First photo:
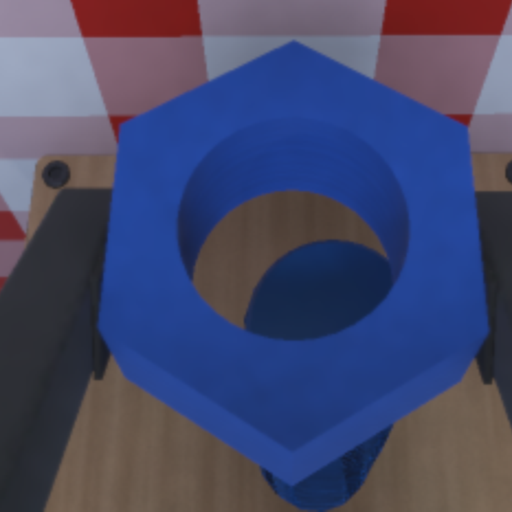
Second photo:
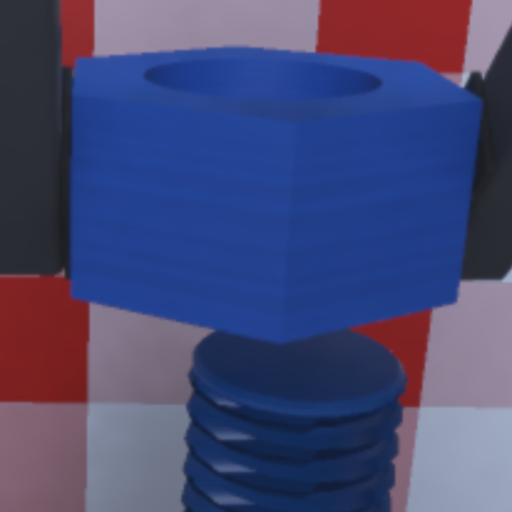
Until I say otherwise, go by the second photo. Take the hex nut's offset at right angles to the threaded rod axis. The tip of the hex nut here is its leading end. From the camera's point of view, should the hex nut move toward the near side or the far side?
Toward the near side.
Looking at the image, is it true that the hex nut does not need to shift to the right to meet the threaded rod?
No
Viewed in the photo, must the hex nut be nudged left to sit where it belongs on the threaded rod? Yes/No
No
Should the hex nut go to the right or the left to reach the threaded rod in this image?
The right
